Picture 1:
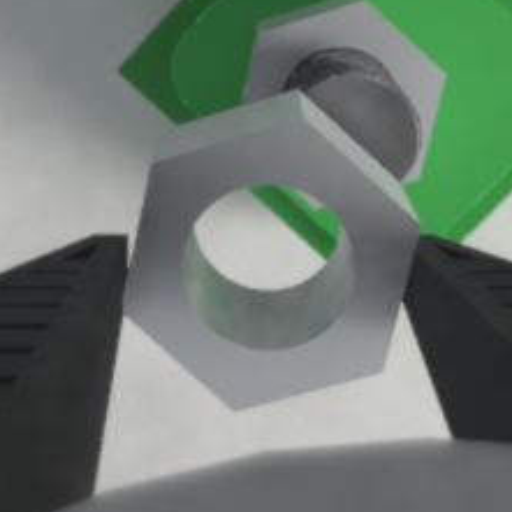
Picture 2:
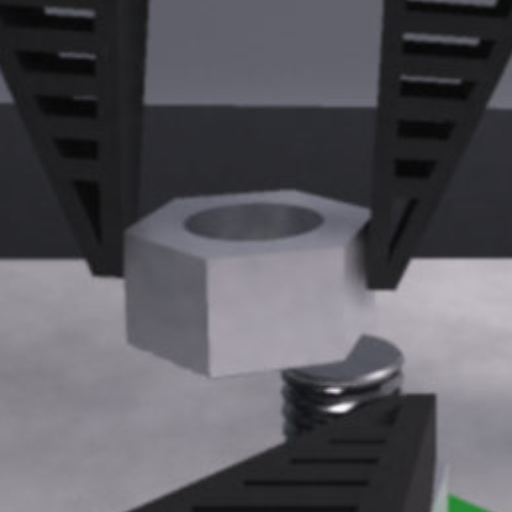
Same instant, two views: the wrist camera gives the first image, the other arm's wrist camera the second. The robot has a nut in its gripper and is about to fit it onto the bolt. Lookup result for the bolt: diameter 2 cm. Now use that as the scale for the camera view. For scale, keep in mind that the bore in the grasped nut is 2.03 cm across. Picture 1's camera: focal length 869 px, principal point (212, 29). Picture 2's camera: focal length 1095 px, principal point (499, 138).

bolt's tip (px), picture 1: (353, 140)
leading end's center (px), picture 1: (267, 219)
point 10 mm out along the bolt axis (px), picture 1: (361, 159)
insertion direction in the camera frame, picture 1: [0.06, -0.13, 0.99]
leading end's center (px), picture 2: (256, 329)
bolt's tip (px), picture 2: (342, 354)
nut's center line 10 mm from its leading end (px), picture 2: (255, 266)
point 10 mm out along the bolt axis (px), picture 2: (342, 295)
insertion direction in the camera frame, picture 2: [-0.03, 0.98, 0.21]
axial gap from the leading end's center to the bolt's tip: 8.0 mm
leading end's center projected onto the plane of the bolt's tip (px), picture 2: (257, 379)
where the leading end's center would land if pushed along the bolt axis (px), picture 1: (266, 200)
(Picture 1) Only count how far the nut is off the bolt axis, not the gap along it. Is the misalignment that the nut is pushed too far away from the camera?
Yes
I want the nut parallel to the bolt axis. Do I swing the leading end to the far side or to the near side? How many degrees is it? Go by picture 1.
0°
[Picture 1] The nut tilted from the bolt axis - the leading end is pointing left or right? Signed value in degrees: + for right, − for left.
0
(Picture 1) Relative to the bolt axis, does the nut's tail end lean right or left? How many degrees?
0°
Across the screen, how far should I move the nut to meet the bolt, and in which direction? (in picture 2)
13.2 mm to the right
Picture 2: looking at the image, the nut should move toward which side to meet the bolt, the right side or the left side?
the right side
